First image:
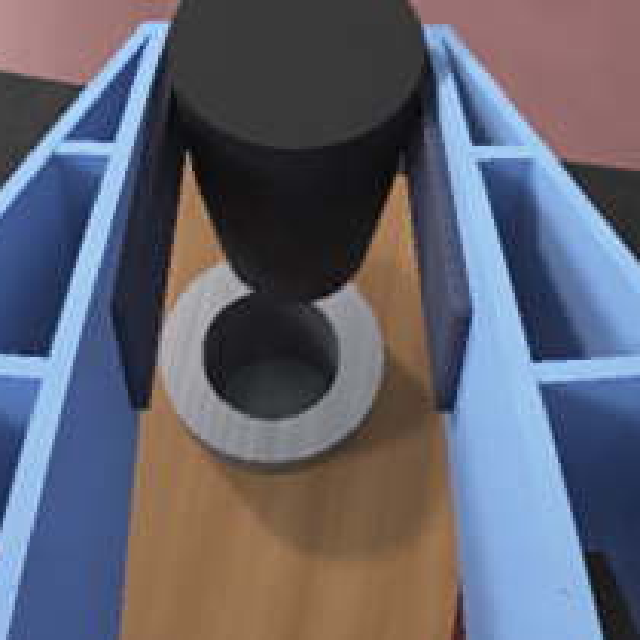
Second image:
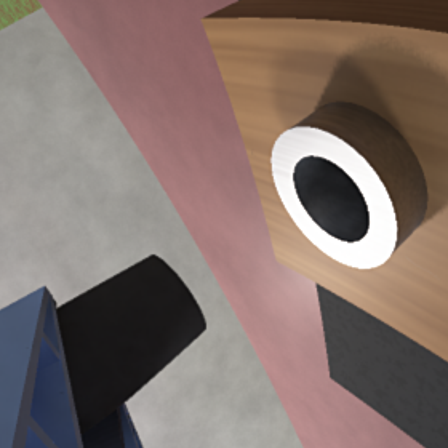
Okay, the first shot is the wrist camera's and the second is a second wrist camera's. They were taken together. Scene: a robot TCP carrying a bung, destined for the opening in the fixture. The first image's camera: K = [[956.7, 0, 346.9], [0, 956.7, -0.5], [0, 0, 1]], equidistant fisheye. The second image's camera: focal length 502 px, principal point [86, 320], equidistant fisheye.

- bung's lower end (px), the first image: [295, 237]
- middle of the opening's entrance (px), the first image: [271, 353]
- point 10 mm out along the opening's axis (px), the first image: [269, 335]
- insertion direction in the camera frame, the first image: [-0.04, 0.61, 0.79]
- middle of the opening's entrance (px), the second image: [330, 200]
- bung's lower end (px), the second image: [177, 293]
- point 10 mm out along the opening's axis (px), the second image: [302, 223]
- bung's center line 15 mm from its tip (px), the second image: [115, 337]
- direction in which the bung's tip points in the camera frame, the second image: [0.82, -0.58, 0.05]
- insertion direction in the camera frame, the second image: [0.80, -0.60, 0.10]
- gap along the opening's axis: 42.3 mm
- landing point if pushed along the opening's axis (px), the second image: [316, 183]
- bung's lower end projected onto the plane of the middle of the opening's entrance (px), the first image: [296, 339]
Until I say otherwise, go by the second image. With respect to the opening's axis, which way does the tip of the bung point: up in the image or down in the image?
down
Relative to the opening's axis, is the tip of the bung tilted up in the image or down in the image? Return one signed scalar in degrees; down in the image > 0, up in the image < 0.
+2
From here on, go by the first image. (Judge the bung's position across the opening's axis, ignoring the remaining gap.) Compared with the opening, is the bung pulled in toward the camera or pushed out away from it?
Pushed out
